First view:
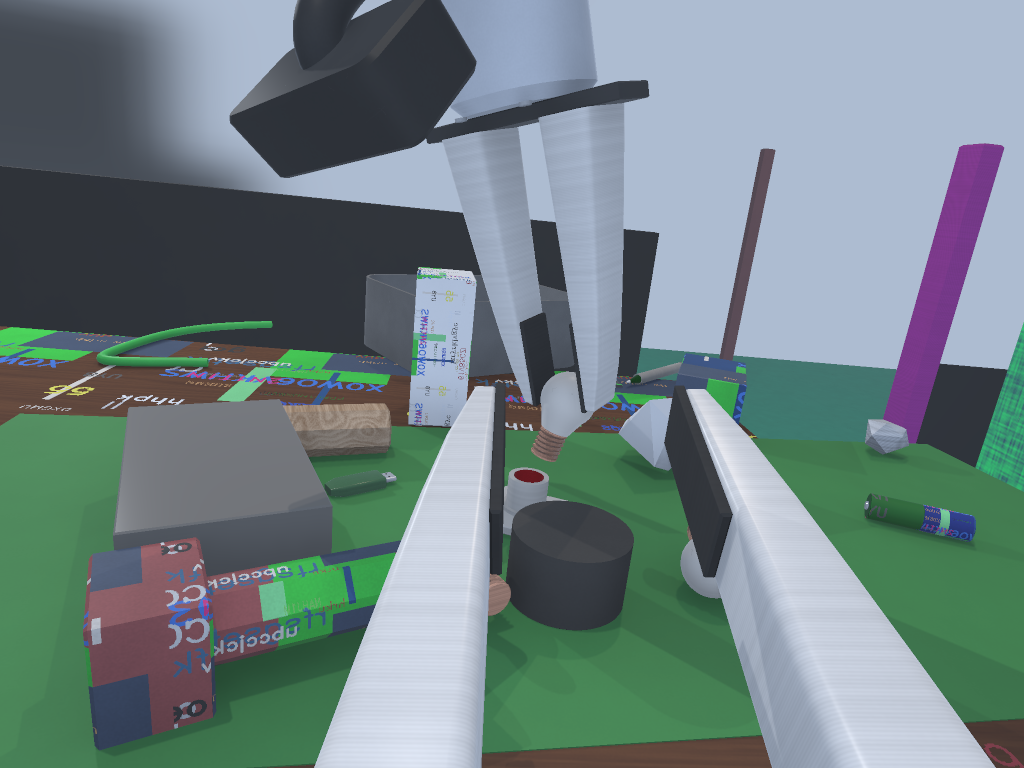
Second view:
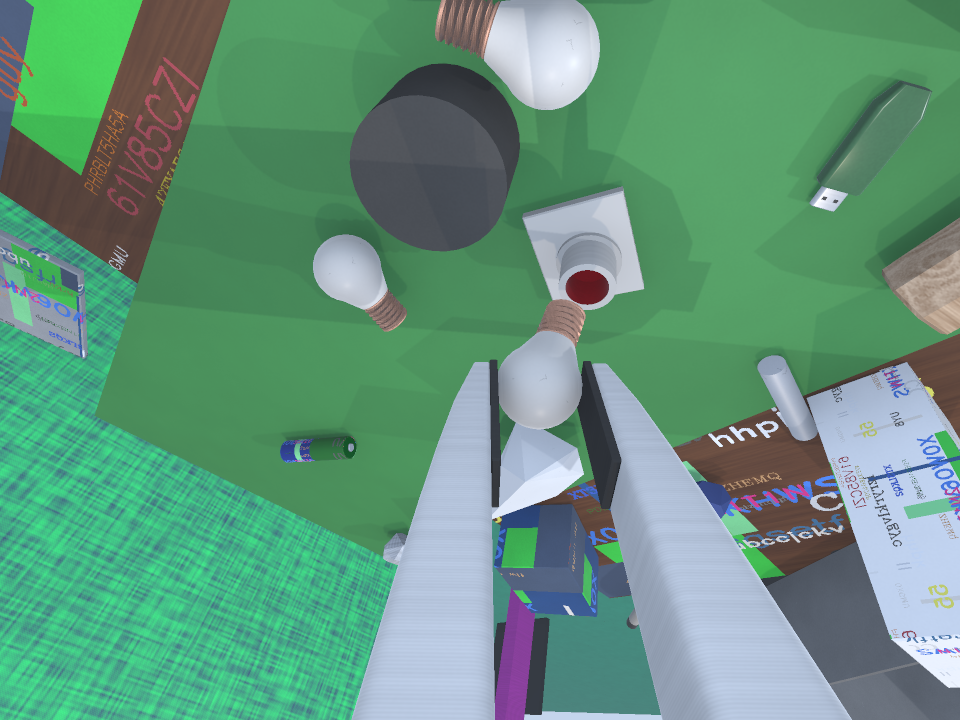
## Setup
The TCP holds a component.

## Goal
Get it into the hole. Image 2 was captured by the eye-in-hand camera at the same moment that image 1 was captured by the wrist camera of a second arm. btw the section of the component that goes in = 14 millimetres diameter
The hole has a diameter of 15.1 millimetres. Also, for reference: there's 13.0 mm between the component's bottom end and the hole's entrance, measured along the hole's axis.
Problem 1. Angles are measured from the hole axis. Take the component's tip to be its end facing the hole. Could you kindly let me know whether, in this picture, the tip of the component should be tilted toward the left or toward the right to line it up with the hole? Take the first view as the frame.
The tip should be tilted toward the right.

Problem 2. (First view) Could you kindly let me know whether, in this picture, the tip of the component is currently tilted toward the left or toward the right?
The tip is tilted toward the left.

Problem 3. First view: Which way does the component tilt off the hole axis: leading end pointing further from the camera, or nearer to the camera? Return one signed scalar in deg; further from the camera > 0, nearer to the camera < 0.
-4

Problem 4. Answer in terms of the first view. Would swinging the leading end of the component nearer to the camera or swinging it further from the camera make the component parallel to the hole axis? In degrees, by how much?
4° further

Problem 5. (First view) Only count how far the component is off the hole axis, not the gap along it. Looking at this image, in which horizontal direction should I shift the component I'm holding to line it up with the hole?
To the left.

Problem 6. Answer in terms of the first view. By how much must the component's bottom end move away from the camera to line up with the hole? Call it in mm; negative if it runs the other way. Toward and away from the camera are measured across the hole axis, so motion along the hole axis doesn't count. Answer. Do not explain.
3

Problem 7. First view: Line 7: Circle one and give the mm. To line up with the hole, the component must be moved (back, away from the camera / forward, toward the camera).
Back, away from the camera, 3 mm
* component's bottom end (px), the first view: (543,455)
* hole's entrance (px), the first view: (529,476)
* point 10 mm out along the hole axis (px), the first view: (531,457)
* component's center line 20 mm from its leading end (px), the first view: (559,418)
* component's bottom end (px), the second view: (566,311)
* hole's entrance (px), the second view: (587,287)
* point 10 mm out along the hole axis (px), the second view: (585,305)
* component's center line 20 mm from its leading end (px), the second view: (548,359)
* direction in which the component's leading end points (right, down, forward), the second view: [0.37, -0.80, 0.47]
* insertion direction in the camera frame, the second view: [0.19, -0.70, 0.69]
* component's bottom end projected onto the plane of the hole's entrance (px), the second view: (568,288)
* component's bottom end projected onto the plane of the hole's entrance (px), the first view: (540,479)

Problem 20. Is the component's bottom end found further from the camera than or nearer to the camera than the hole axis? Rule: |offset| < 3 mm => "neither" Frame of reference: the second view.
neither

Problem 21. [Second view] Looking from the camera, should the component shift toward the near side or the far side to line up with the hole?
Near side
